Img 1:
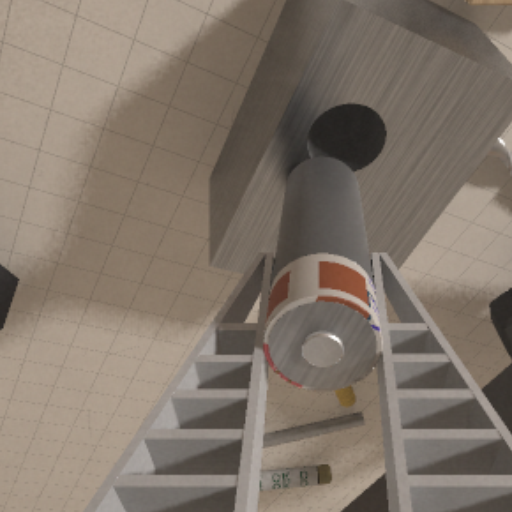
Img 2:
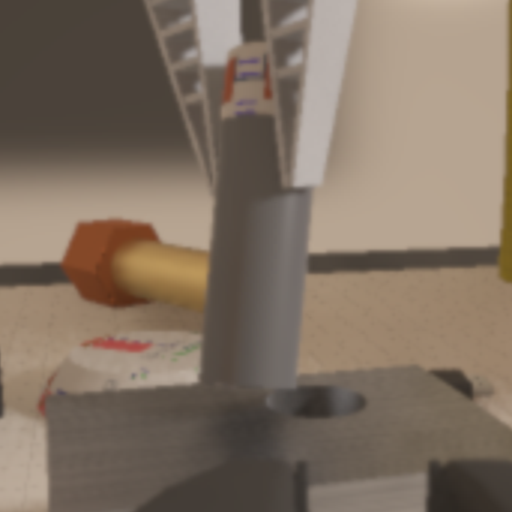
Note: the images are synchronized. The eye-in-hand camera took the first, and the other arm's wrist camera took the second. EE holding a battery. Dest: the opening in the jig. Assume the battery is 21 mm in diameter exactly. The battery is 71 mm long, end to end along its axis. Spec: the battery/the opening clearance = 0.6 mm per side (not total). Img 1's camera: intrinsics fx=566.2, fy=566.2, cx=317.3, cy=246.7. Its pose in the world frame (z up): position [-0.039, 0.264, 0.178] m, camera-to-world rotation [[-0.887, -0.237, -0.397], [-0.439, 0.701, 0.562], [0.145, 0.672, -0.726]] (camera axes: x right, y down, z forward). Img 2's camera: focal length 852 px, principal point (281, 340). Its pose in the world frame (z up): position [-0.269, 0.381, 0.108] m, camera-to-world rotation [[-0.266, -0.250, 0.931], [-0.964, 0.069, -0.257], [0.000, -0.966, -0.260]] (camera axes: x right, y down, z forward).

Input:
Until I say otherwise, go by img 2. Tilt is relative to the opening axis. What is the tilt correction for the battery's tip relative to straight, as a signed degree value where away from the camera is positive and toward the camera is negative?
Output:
+16.1°
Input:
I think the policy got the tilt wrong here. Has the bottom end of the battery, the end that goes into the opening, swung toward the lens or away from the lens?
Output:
toward
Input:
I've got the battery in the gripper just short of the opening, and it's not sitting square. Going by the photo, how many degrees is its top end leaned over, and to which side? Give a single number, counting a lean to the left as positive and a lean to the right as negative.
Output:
-5.1°
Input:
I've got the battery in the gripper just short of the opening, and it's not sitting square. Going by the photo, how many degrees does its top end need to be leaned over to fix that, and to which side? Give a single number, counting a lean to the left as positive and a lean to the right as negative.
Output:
5.1°
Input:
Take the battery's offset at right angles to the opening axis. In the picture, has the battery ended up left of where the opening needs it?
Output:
Yes
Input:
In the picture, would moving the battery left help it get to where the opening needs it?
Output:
No
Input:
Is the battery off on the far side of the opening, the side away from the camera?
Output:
No
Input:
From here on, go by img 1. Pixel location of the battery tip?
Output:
(322, 191)
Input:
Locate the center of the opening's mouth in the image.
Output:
(346, 140)
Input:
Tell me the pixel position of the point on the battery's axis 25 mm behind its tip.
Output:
(322, 231)
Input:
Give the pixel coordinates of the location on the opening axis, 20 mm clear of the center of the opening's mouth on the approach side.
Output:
(361, 183)
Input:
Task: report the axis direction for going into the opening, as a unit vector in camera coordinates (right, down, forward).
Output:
[-0.15, -0.67, 0.73]
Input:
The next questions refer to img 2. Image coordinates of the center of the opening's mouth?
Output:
(316, 400)
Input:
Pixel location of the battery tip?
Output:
(246, 386)
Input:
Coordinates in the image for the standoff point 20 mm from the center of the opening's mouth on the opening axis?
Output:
(317, 310)
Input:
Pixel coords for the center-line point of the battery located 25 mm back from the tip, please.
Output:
(257, 268)
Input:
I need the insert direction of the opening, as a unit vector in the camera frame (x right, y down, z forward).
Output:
[0.00, 0.97, 0.26]
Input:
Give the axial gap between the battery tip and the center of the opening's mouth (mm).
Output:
4.4
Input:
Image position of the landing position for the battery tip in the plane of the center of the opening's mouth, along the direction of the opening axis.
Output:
(247, 406)
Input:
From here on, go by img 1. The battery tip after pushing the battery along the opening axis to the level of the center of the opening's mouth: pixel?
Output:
(319, 182)
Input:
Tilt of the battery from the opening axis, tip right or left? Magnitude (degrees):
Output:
4.5° right
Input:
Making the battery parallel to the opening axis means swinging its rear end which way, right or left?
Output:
Right
